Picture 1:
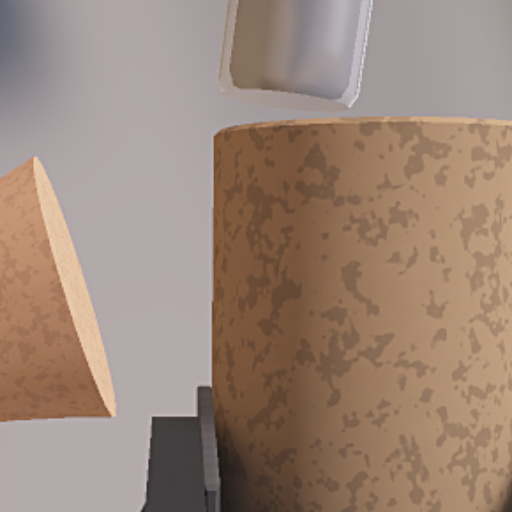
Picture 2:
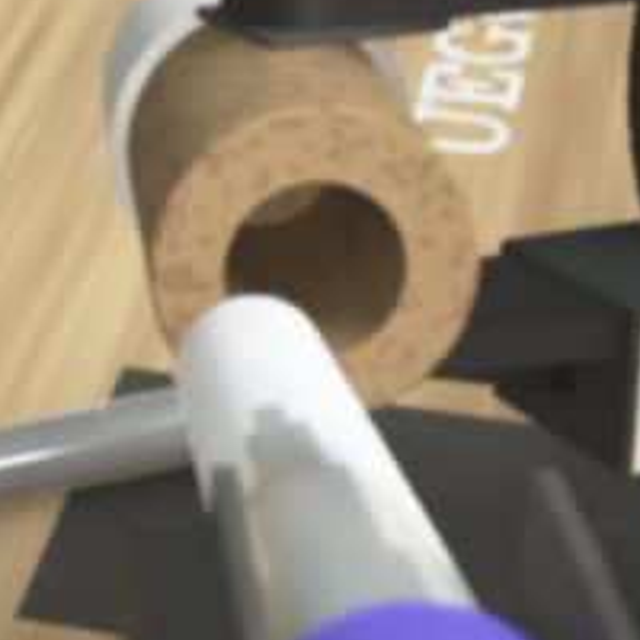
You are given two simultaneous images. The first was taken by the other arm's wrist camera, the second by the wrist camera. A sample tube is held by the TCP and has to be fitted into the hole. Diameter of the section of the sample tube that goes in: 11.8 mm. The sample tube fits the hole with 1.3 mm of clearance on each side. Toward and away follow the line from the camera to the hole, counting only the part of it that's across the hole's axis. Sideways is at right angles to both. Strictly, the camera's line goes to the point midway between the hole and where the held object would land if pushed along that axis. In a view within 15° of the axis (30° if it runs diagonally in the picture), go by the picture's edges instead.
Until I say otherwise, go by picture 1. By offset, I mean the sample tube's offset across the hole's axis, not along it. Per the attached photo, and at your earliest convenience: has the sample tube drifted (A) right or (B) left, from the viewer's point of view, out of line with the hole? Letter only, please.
B
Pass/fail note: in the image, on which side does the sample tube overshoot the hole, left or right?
Left
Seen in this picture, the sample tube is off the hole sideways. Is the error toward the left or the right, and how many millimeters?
Toward the left, 7.3 mm
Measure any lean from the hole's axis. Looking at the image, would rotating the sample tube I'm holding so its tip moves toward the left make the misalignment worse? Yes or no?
Yes
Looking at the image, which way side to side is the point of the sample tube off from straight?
Left
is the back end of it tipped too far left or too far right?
right
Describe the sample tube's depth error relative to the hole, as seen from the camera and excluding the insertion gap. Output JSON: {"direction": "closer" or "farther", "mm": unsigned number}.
{"direction": "farther", "mm": 4.4}
